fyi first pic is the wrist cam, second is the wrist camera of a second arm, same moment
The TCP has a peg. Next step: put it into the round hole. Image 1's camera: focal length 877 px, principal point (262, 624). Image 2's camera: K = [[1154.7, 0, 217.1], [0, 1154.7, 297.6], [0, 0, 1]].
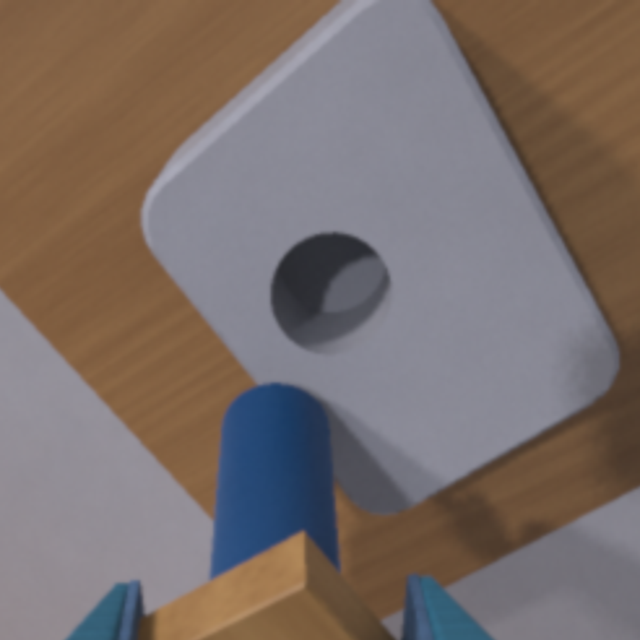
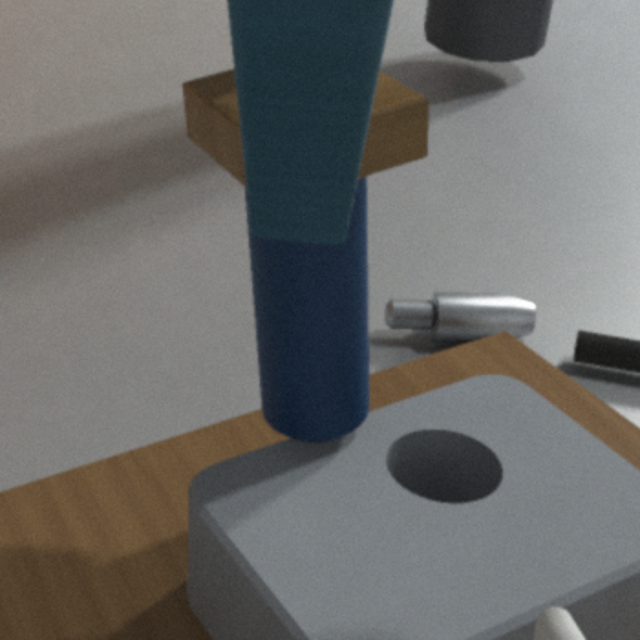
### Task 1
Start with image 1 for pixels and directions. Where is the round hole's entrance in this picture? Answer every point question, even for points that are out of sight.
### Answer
(330, 296)
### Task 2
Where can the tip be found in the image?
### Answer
(275, 426)
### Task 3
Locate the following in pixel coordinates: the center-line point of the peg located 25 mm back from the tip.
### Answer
(275, 501)
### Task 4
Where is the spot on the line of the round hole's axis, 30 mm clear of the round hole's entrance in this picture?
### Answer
(327, 362)
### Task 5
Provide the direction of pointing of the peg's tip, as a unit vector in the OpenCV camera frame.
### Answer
[0.01, -0.70, 0.71]
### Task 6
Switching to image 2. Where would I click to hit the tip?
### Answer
(315, 413)
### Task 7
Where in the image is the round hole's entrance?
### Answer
(444, 464)
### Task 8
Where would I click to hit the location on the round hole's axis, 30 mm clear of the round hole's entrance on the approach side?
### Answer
(464, 333)
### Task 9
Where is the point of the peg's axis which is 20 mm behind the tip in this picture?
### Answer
(312, 332)
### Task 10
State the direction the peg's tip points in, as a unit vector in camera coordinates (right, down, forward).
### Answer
[0.08, 0.83, 0.56]
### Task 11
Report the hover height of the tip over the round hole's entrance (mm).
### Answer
1.5
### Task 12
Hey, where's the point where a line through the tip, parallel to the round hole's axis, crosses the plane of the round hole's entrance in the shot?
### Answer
(315, 419)
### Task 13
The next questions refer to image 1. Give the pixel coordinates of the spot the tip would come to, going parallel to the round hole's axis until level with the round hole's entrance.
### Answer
(275, 422)
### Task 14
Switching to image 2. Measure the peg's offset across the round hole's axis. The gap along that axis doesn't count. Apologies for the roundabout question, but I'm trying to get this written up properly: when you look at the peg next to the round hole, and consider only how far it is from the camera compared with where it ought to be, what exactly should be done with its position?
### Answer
Move it closer to the camera
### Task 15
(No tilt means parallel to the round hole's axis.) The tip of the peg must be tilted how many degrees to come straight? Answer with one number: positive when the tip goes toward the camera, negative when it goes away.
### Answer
+4°
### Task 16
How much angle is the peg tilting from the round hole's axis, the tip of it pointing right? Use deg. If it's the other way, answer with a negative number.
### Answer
5
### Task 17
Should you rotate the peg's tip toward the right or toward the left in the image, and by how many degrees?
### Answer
Toward the left, 5°
